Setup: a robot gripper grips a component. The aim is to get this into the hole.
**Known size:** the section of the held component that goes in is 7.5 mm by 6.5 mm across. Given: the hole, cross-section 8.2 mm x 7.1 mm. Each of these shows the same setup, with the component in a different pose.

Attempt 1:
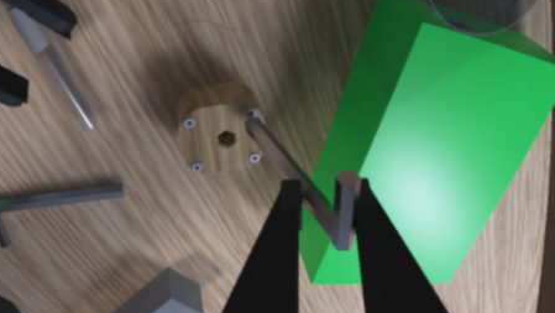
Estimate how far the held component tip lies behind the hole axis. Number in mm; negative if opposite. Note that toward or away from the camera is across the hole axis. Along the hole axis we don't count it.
-7.0
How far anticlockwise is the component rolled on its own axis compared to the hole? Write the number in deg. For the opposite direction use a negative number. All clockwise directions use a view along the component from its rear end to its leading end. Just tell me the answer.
0
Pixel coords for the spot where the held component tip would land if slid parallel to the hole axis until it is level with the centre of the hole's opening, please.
[249, 118]

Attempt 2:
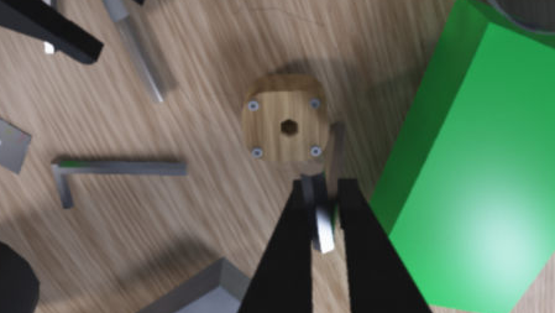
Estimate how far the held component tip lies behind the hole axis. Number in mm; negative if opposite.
0.7
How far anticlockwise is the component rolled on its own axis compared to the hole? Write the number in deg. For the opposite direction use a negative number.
6
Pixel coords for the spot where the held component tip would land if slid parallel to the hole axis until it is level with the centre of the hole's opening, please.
[338, 127]

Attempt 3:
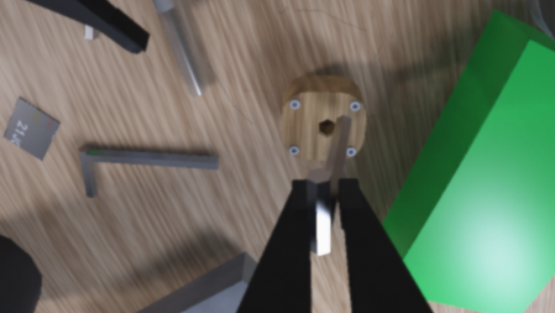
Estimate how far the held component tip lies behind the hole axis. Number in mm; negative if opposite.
-5.2
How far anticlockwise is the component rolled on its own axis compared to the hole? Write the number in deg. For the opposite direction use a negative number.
3
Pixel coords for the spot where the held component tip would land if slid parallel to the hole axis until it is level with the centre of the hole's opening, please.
[343, 115]

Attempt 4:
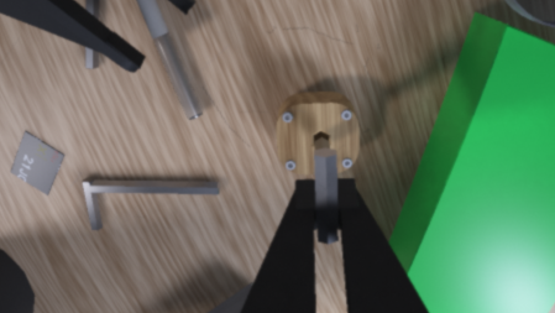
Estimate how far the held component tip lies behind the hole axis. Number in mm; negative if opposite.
0.0
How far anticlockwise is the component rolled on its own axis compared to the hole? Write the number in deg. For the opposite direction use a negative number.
0
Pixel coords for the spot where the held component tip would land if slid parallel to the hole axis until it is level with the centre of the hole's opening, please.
[321, 139]

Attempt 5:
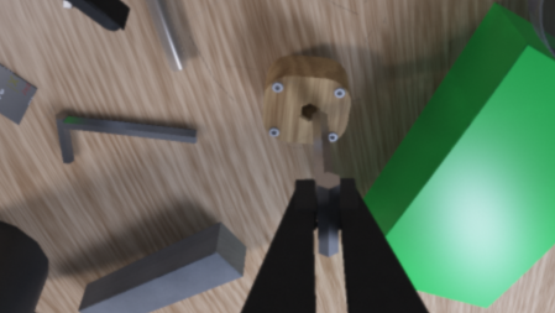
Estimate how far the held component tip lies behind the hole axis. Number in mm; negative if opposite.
0.7
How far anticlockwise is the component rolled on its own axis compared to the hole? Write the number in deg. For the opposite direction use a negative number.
7
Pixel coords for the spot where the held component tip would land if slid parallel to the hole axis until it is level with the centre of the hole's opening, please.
[319, 113]
